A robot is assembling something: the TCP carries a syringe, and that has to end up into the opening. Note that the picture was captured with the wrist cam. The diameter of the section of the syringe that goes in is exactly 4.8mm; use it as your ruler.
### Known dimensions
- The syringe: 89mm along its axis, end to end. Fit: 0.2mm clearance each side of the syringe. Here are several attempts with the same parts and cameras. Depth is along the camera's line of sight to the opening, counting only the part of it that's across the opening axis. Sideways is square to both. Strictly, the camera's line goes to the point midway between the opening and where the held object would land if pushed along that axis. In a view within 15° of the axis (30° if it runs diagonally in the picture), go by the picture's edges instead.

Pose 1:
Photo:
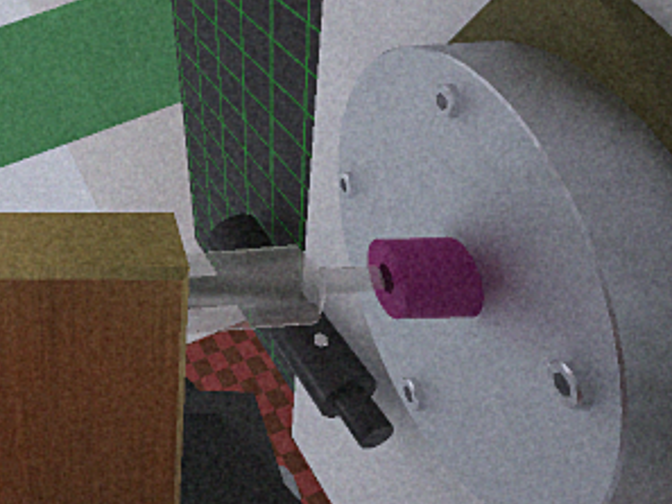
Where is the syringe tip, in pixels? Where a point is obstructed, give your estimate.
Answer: (378, 277)

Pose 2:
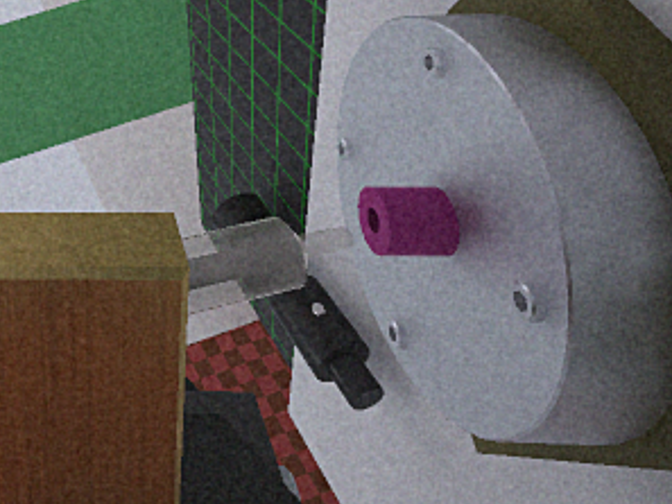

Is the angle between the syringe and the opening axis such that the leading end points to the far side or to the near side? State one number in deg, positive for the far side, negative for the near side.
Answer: 9

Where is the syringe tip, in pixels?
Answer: (347, 236)

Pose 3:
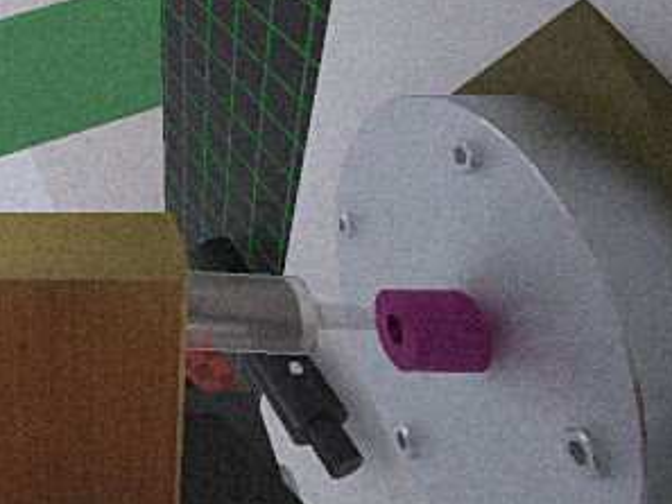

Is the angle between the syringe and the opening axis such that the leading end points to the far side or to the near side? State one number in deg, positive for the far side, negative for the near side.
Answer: 2

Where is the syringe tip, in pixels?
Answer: (372, 318)

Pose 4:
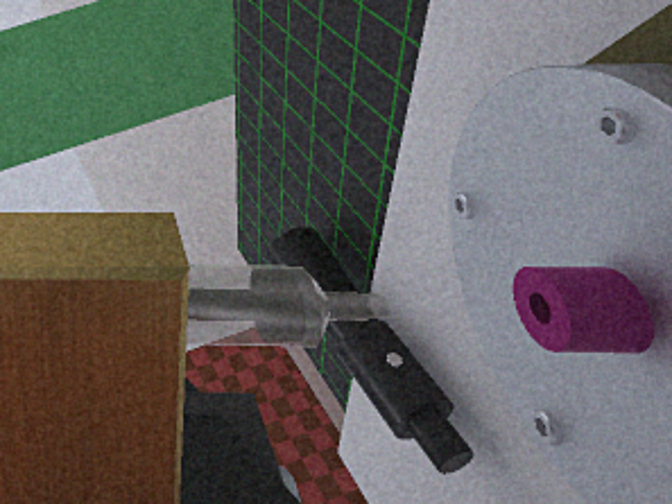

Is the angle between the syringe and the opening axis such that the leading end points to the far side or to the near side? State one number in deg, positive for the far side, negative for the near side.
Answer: 0

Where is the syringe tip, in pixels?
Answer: (384, 306)

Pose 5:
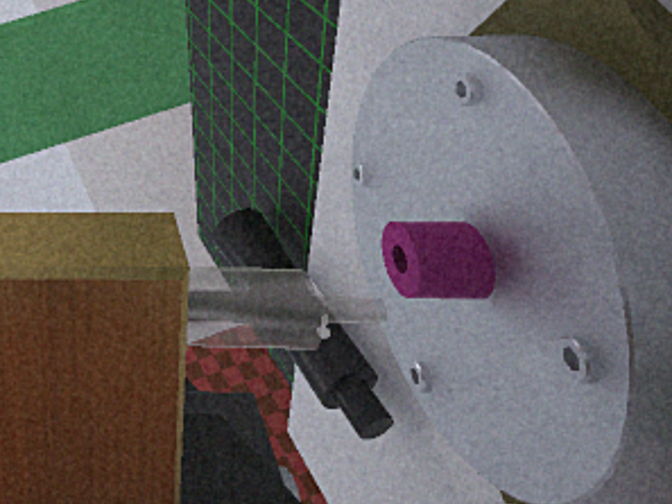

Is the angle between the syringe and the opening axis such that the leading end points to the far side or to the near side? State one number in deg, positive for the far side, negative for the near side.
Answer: 1

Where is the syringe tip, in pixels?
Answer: (381, 310)

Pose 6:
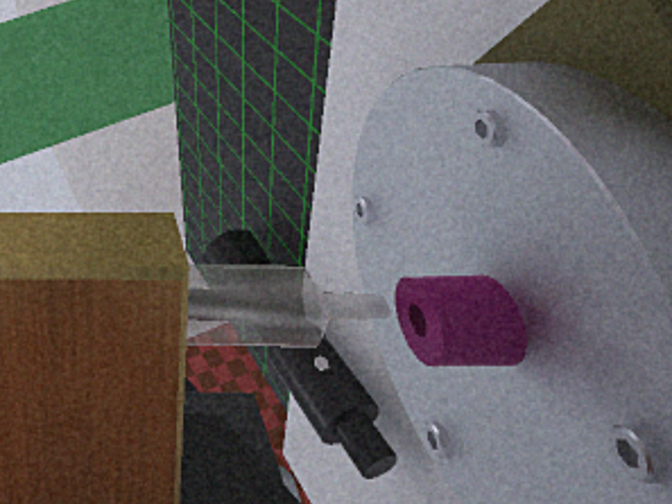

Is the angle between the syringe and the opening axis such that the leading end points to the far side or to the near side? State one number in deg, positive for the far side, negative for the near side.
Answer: -1

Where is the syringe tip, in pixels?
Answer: (384, 306)

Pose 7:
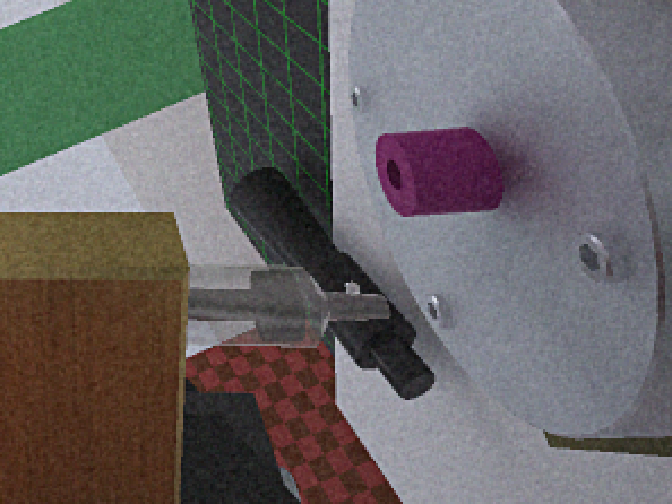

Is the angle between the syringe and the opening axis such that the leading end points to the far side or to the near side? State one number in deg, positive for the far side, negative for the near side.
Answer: 4

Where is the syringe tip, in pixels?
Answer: (384, 306)

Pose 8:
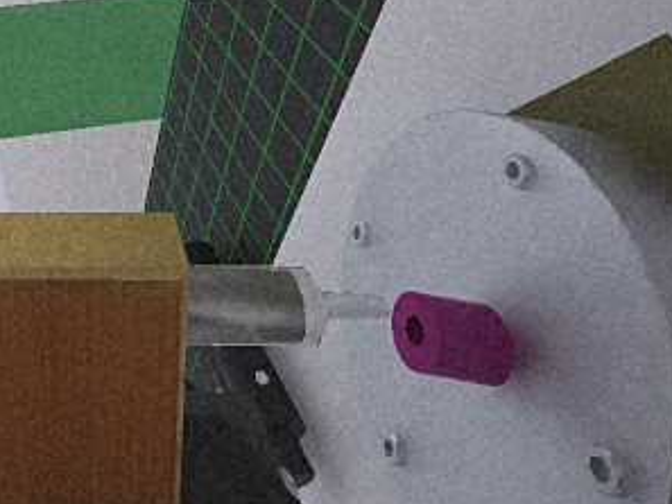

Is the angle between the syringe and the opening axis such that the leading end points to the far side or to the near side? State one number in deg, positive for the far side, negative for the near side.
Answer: -8

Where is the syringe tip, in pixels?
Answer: (384, 306)
